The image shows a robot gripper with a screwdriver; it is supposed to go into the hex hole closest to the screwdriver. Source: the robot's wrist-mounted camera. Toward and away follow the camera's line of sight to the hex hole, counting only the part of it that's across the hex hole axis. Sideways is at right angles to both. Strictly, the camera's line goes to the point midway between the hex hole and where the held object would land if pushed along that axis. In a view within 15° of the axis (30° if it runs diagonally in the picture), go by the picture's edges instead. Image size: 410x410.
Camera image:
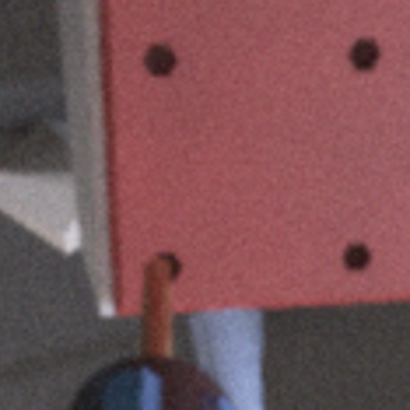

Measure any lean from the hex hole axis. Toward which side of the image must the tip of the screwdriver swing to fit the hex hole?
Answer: Left
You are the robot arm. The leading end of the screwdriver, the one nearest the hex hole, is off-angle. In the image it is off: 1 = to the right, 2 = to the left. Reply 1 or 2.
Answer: 1
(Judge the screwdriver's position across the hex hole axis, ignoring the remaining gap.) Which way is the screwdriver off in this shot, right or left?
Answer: It's off to the left.
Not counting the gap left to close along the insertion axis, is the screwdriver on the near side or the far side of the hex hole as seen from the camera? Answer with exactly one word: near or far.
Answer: near
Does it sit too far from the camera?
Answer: No.
